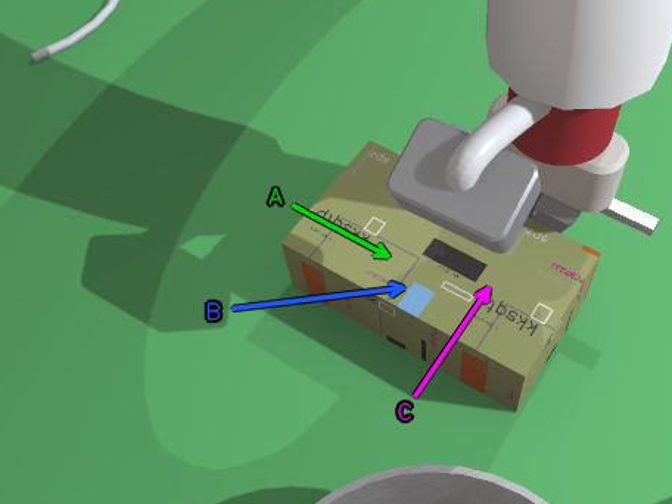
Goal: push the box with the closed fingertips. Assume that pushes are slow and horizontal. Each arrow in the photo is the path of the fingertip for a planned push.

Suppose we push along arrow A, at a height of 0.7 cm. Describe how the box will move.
It slides along with almost no turn.
